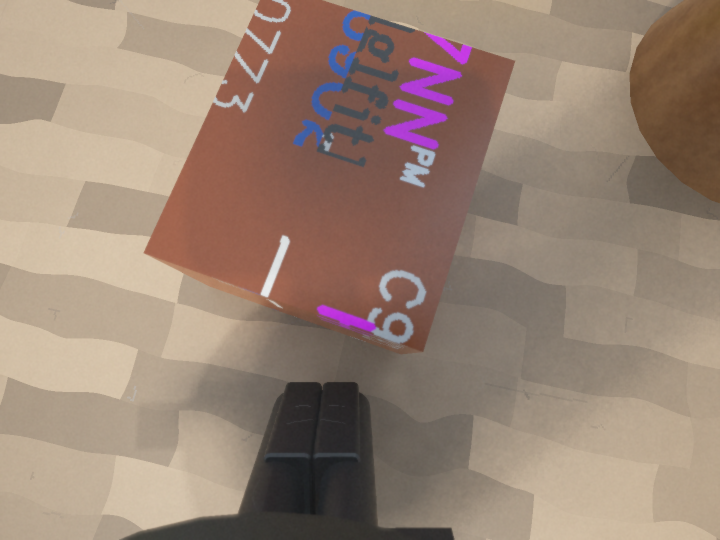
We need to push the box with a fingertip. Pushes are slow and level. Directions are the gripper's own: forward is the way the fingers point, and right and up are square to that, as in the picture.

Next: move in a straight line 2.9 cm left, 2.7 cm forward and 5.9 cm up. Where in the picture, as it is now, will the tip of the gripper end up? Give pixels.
[228, 195]

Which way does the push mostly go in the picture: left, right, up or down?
up

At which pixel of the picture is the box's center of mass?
[341, 189]

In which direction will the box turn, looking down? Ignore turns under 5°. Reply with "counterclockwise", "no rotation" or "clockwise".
clockwise

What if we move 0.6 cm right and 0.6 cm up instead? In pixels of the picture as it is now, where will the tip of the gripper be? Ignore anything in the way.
[345, 401]

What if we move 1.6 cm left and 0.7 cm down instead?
[267, 444]
